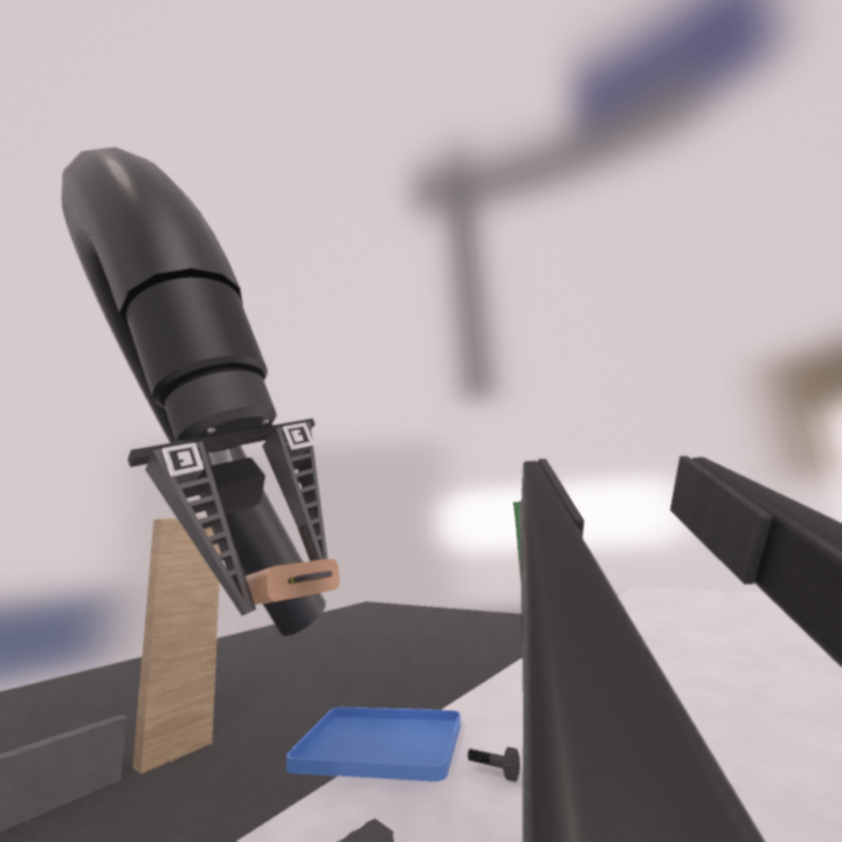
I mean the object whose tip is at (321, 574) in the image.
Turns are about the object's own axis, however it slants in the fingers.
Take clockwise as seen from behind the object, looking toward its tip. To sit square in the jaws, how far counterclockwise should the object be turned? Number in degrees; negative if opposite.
-14.9
